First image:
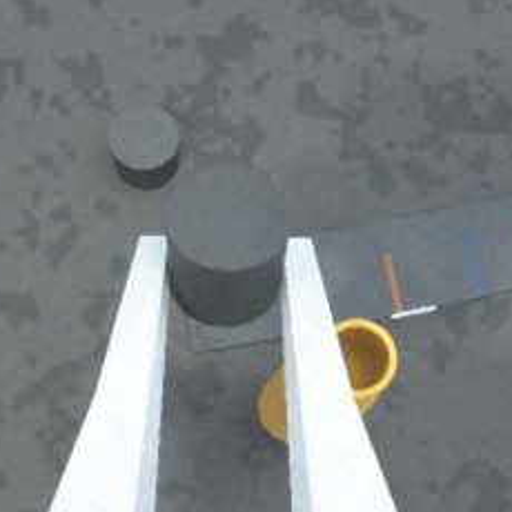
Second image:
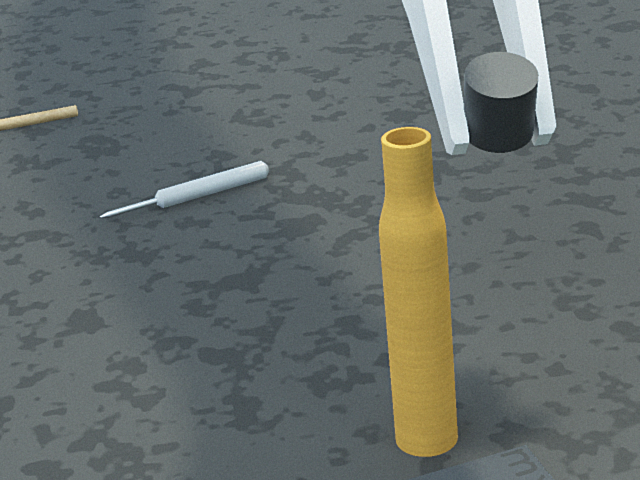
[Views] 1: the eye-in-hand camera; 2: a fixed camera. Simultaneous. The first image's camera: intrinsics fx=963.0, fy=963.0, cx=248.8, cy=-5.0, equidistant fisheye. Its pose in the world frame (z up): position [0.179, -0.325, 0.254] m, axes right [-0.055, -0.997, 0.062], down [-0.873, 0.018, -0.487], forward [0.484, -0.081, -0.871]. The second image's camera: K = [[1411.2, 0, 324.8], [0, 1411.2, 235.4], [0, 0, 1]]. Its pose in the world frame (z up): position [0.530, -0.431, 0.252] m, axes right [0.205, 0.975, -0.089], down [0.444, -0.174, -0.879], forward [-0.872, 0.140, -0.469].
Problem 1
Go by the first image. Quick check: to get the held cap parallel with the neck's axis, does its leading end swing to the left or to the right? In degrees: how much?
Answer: 0°

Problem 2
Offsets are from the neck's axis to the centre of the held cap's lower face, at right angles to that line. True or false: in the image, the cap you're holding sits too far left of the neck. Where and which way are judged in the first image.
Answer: True

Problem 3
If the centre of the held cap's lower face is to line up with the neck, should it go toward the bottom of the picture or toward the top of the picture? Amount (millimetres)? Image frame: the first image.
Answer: 12.6 mm down

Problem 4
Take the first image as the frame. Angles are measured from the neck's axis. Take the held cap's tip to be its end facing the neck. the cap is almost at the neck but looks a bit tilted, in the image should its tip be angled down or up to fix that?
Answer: its tip should be angled up.

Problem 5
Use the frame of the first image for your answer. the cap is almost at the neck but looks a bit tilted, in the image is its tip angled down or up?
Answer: its tip is angled down.

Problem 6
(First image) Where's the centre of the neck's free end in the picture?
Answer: (357, 358)

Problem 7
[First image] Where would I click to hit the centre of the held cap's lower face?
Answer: (224, 277)

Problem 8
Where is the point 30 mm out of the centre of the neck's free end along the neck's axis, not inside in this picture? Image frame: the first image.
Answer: (395, 327)

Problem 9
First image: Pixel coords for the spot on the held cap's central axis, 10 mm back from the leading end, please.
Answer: (226, 245)

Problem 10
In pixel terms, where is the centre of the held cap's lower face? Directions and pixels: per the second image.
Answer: (497, 130)

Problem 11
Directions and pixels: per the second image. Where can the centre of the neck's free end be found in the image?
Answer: (406, 136)

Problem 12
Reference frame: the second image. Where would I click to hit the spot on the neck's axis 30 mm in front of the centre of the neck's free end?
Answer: (398, 29)

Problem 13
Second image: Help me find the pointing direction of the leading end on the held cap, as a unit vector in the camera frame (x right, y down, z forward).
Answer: [0.04, 0.71, 0.71]

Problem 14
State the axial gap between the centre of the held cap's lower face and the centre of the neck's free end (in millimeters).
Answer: 3.9

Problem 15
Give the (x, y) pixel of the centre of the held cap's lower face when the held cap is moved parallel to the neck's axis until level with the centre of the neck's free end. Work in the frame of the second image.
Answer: (498, 144)

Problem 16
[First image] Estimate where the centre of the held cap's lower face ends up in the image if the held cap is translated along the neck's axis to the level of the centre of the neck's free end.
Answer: (223, 282)

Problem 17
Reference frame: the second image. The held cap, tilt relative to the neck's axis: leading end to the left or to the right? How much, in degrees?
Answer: 4° left

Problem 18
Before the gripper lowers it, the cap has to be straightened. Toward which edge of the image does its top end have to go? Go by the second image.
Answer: Left

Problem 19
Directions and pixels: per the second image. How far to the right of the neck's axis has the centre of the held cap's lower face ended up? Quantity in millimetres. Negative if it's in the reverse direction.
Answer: 23.8

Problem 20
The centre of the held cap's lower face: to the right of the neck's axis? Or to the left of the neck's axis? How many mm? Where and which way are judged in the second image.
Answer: 23.8 mm right
